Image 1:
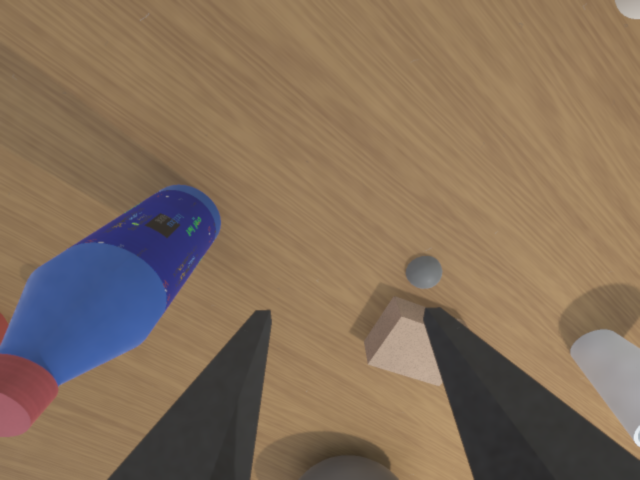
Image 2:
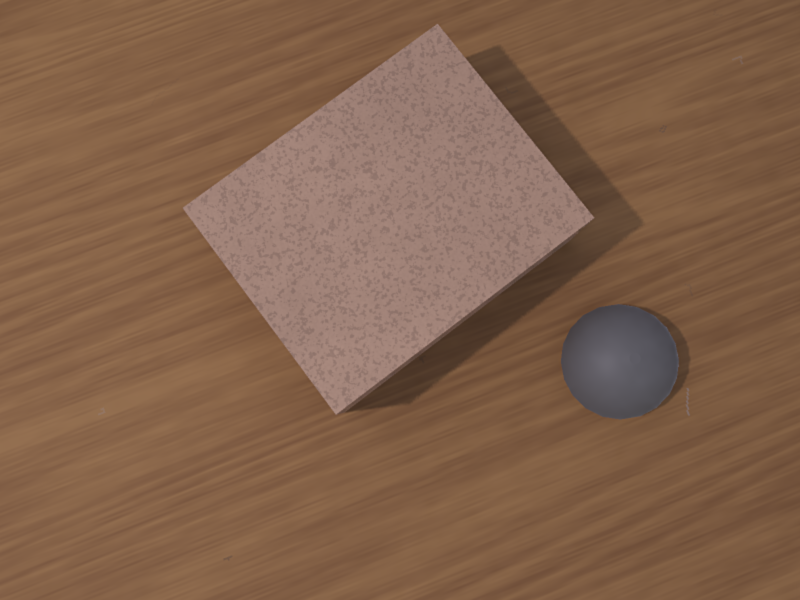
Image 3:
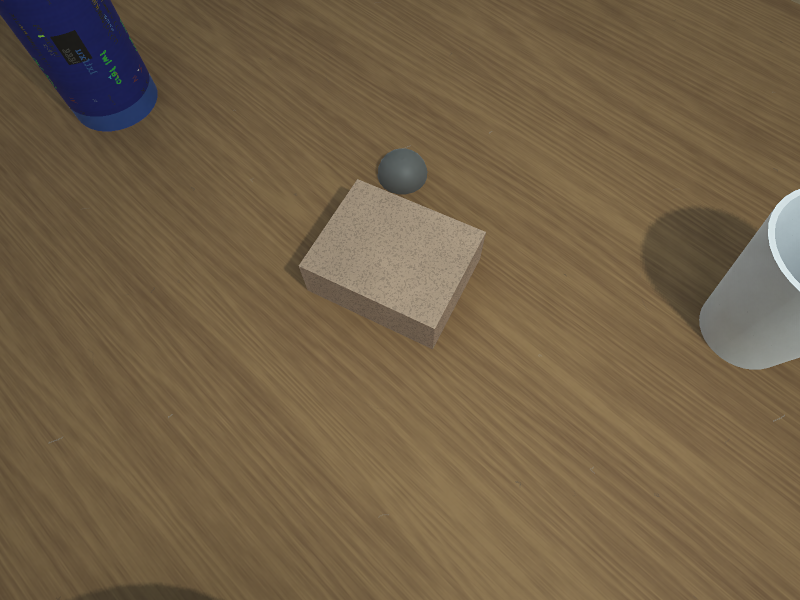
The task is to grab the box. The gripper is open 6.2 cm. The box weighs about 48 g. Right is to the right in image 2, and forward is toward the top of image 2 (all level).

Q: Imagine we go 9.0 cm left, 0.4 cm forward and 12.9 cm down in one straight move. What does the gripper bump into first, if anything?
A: Nothing
